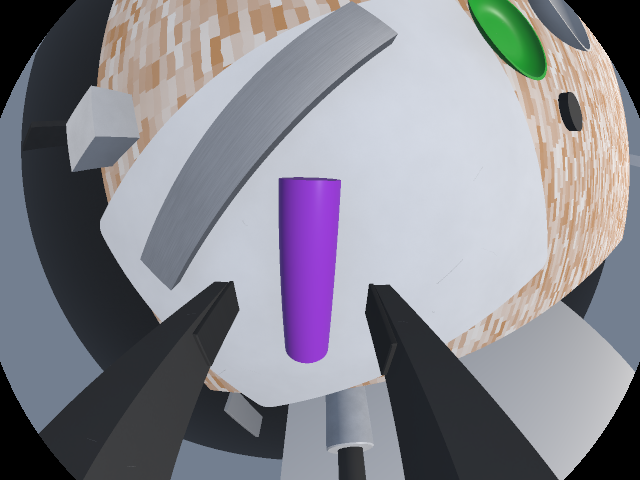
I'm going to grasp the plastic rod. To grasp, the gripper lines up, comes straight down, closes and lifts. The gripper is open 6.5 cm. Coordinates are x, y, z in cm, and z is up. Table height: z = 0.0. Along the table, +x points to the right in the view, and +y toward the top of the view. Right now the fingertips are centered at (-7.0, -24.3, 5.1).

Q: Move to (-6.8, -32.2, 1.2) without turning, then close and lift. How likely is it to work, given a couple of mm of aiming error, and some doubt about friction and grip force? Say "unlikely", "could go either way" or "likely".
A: could go either way
